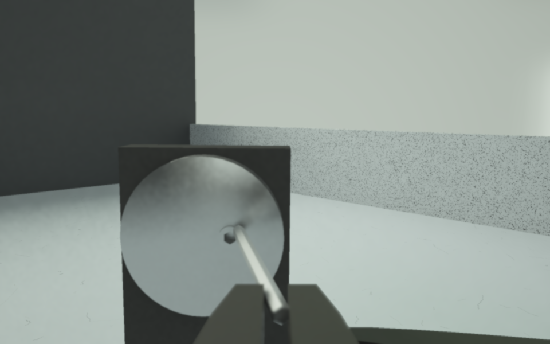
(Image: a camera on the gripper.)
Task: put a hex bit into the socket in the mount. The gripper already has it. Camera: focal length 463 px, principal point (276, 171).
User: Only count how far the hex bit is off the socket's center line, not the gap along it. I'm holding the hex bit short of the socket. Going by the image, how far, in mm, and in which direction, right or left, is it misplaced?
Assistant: 2 mm, right
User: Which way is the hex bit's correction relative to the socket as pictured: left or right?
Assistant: Left
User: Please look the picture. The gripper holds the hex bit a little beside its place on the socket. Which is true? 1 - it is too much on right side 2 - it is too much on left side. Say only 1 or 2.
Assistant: 1
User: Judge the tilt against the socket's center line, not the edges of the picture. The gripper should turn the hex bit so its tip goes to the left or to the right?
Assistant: So the tip goes to the right.
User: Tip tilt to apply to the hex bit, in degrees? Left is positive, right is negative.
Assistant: -11°
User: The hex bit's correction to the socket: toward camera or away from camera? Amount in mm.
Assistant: Away from camera, 4 mm.
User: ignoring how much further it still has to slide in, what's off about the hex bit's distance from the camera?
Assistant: it's too close
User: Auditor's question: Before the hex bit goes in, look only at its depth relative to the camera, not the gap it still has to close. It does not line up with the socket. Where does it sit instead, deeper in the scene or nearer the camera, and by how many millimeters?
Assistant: Nearer the camera, 4 mm
